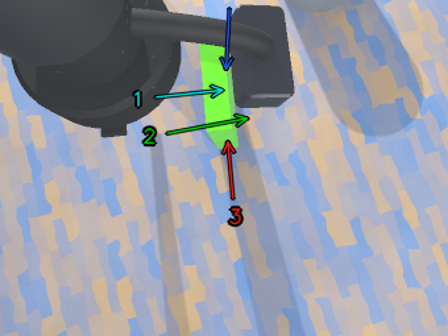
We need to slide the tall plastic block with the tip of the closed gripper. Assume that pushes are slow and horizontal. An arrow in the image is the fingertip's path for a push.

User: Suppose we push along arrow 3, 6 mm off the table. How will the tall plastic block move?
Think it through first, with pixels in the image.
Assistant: The push goes from (233, 198) to (227, 142).
In the image, it goes mostly up.
The center of mass is at (220, 93). Projected to the push's height, it's at (224, 104).
The push's line passes through the center of mass.
Pushing up, through the center of mass, slides it with almost no turn.
Answer: It slides along with almost no turn.
